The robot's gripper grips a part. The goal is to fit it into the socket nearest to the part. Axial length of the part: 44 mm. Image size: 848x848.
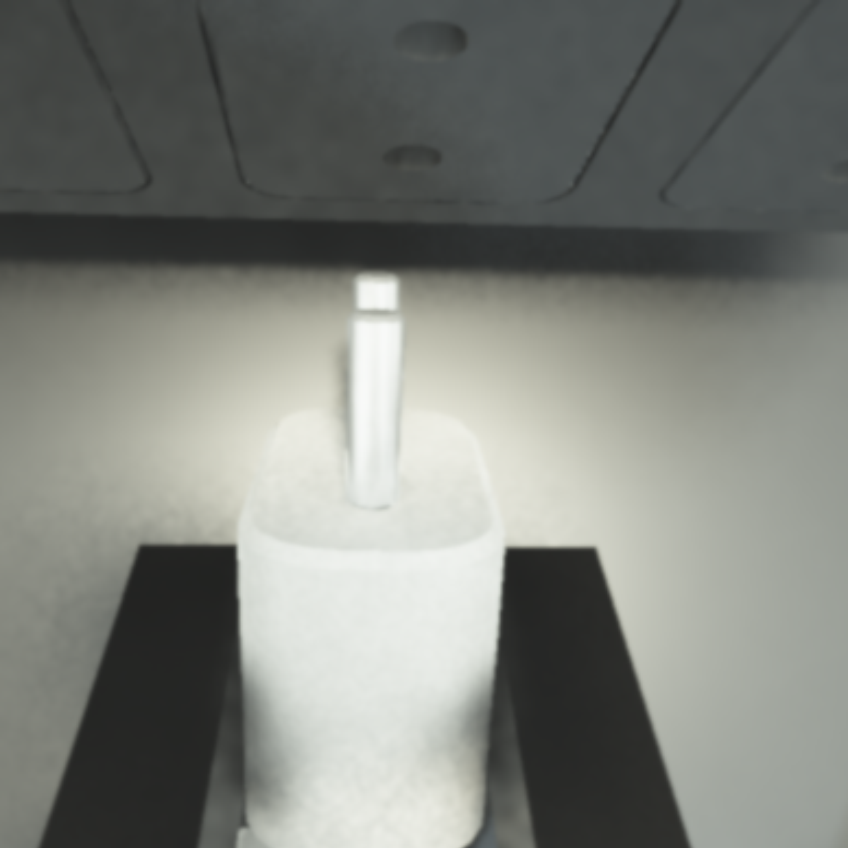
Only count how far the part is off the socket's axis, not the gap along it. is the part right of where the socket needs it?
no

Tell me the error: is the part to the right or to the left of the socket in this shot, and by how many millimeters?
To the left, 3 millimeters

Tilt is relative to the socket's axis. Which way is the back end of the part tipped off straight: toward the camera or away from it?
The back end is tipped away from the camera.

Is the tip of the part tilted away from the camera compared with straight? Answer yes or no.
no

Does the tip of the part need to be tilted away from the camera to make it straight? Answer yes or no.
yes

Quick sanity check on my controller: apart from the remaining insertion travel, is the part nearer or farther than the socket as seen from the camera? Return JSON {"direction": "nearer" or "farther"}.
{"direction": "farther"}
